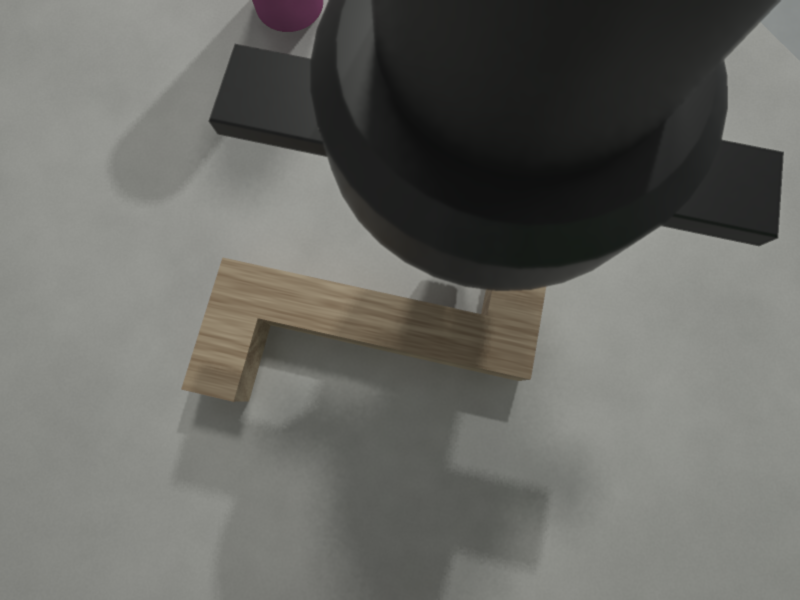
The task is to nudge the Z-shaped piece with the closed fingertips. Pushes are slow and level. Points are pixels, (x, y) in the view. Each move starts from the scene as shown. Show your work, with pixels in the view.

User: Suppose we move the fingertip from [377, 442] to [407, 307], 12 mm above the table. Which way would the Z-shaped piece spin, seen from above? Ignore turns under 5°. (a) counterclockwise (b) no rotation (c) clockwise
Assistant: Center of mass: [373, 320]
Looking along the push, its line passes 11 mm right of the center of mass.
Pushing on the right turns it counterclockwise.
Answer: a

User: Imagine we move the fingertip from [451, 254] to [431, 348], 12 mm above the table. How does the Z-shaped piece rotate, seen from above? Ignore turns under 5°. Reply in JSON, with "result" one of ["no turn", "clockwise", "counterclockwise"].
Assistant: Center of mass: [373, 320]
Looking along the push, its line passes 23 mm left of the center of mass.
Pushing on the left turns it clockwise.
Answer: {"result": "clockwise"}

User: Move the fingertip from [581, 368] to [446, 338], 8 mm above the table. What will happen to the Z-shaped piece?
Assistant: Center of mass: [373, 320]
Looking along the push, its line passes 1 mm left of the center of mass.
That leaves almost no lever to turn it.
Answer: It slides along with almost no turn.

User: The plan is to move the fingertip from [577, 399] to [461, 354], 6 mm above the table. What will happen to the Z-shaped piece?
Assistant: Center of mass: [373, 320]
The line of the push goes through the center of mass.
That leaves almost no lever to turn it.
Answer: It slides along with almost no turn.

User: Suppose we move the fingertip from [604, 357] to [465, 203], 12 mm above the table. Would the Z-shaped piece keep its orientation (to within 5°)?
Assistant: Center of mass: [373, 320]
Looking along the push, its line passes 55 mm right of the center of mass.
Pushing on the right turns it counterclockwise.
Answer: No.

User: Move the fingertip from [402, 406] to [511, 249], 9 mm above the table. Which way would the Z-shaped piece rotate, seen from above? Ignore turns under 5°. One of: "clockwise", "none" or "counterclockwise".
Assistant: Center of mass: [373, 320]
Looking along the push, its line passes 27 mm right of the center of mass.
Pushing on the right turns it counterclockwise.
Answer: counterclockwise
